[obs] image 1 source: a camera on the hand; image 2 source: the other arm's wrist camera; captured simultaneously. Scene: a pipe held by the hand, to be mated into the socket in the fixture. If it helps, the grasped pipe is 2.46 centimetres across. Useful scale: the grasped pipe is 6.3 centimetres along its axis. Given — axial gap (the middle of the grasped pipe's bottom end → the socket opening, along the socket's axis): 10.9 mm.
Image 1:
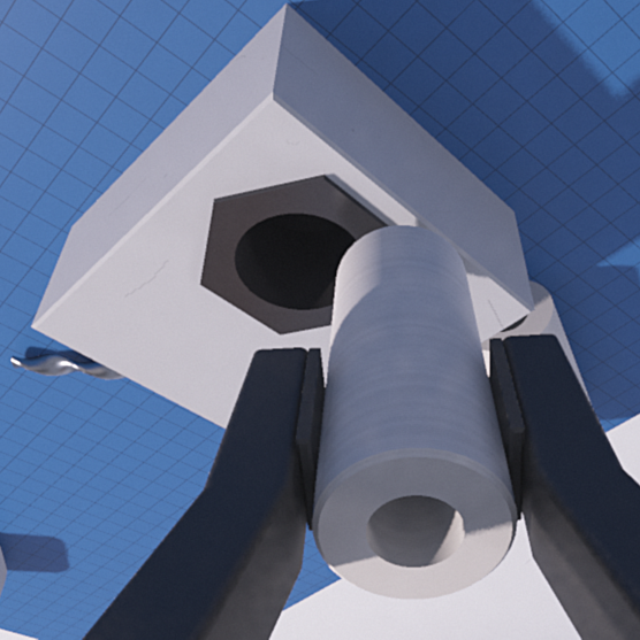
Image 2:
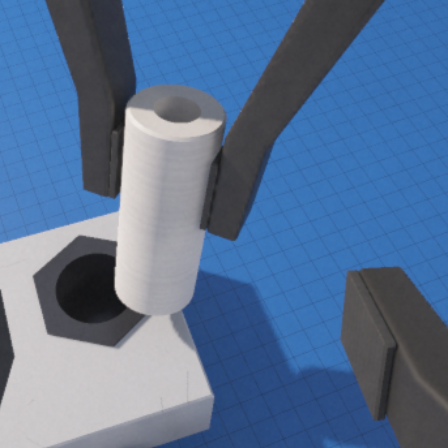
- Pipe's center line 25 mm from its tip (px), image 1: (405, 357)

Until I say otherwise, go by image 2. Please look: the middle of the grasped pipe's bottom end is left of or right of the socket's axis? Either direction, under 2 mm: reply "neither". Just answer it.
Right

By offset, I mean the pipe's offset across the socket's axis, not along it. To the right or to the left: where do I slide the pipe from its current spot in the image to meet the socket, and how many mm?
To the left, 18.8 mm
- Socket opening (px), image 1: (300, 264)

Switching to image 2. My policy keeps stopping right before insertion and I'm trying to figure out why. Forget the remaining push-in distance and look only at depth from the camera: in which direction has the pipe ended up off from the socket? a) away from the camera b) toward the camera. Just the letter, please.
b

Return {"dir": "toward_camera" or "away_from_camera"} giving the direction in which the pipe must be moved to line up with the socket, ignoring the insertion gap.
{"dir": "away_from_camera"}
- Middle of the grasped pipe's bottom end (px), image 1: (401, 285)
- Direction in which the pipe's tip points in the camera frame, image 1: [-0.01, -0.49, 0.87]
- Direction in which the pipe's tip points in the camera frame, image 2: [-0.09, 0.71, 0.70]
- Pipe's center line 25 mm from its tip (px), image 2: (162, 226)
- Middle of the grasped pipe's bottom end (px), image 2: (154, 285)
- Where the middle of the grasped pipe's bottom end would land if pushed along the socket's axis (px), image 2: (155, 300)
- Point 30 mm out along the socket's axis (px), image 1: (290, 378)
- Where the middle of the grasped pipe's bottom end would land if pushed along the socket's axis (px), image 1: (399, 247)
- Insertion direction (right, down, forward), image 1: [-0.02, -0.71, 0.71]

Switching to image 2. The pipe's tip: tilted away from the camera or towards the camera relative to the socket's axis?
Towards
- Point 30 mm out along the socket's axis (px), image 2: (84, 239)
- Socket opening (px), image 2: (95, 287)

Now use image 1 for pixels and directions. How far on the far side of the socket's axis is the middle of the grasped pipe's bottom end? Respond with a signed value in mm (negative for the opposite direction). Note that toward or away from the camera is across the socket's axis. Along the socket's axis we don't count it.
-5.1
